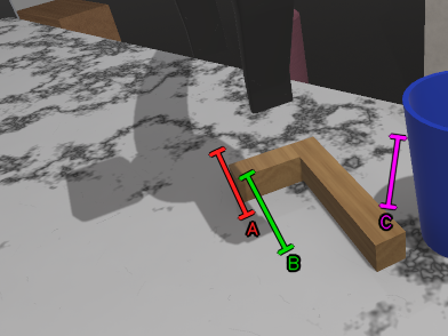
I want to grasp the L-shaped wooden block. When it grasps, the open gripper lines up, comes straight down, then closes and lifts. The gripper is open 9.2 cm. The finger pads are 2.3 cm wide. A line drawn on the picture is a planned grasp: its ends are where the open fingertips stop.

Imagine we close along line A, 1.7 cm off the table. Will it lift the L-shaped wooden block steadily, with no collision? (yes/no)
yes
